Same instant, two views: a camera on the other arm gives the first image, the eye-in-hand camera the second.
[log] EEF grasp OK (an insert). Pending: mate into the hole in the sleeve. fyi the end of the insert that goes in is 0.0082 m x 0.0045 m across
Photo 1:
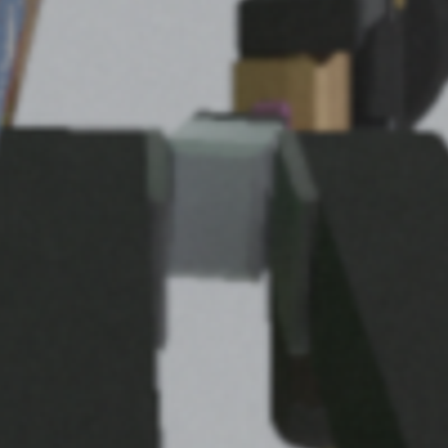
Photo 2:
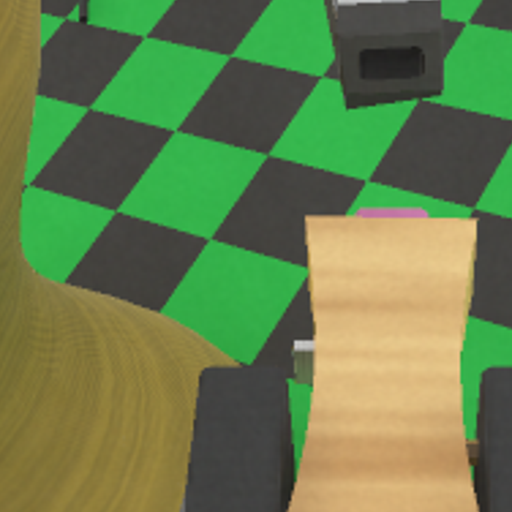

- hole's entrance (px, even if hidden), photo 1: [239, 174]
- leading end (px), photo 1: [266, 138]
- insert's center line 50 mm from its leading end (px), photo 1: [310, 102]
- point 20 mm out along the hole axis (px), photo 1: [258, 148]
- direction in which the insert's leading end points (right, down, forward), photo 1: [-0.23, 0.16, -0.96]
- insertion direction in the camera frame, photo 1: [-0.19, 0.18, -0.97]
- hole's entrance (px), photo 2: [391, 63]
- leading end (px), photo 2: [391, 222]
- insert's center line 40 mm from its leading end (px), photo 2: [384, 506]
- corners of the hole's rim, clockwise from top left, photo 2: [356, 49], [423, 46], [425, 77], [359, 80]
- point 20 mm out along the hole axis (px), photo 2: [392, 165]
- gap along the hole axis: 30.0 mm
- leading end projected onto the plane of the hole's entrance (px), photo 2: [391, 63]
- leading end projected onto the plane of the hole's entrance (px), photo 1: [239, 174]
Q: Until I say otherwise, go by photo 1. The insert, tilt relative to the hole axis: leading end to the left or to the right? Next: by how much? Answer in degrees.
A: left, 2°
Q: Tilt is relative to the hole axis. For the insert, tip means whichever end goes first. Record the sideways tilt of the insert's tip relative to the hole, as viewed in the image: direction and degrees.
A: Left, 2°
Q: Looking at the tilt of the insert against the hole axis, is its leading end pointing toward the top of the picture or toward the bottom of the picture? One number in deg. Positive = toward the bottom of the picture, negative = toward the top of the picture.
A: -1
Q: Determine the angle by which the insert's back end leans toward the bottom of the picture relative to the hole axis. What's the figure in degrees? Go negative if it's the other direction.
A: 1
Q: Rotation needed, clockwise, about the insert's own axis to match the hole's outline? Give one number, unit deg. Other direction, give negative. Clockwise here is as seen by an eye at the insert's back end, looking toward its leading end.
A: -4
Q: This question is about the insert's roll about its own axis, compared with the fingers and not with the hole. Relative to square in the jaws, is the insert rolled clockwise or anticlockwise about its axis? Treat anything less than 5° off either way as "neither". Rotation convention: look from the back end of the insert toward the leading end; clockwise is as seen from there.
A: neither
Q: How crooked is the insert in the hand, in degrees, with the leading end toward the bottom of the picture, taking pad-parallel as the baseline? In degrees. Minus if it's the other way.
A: -1
